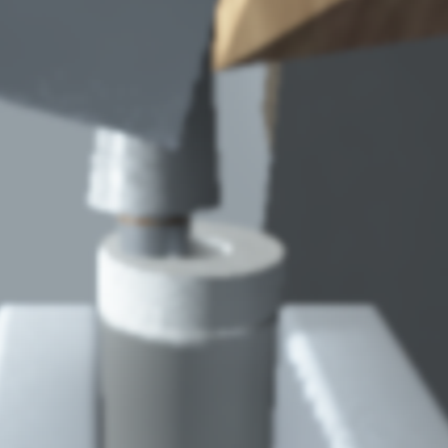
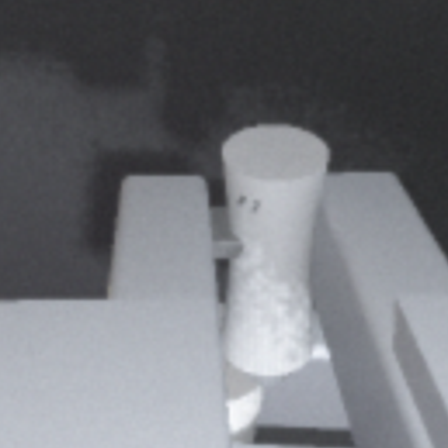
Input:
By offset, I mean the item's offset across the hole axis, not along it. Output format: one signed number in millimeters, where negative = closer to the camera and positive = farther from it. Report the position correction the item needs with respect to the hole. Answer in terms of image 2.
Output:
3
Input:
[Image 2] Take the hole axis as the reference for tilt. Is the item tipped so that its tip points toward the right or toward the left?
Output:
Its tip points toward the right.
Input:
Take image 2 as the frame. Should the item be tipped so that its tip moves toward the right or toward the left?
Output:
Its tip should move toward the left.
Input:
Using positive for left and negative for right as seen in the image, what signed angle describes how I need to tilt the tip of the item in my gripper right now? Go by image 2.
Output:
6.8°
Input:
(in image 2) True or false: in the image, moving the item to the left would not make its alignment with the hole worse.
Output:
True
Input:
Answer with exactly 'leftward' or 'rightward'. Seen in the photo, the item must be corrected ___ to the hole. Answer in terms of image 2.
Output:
leftward
